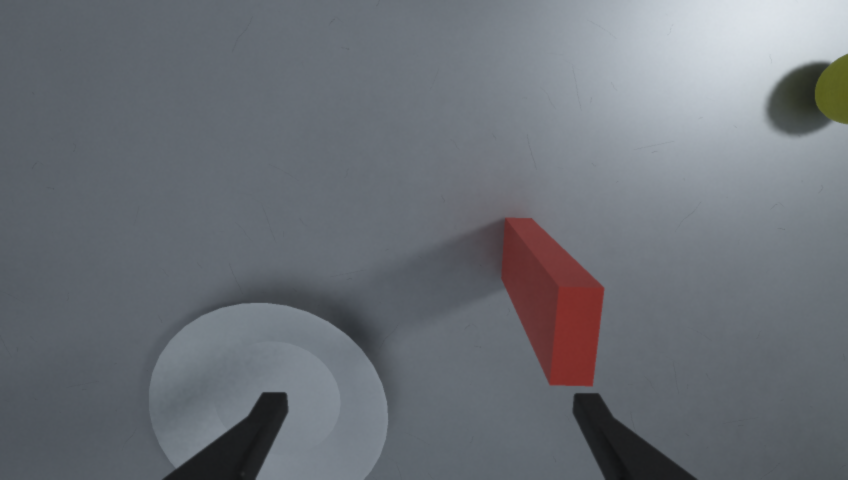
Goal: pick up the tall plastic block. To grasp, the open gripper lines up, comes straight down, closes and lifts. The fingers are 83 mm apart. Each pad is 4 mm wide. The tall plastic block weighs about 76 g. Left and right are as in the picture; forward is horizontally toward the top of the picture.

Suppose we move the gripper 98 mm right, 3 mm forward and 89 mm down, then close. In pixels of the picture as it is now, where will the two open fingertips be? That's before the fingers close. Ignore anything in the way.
[549, 288] and [727, 288]

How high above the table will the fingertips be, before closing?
80 mm

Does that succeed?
No.

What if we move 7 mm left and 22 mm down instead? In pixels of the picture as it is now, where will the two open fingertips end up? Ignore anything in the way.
[286, 364] and [533, 365]

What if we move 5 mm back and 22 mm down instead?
[307, 378] and [552, 378]
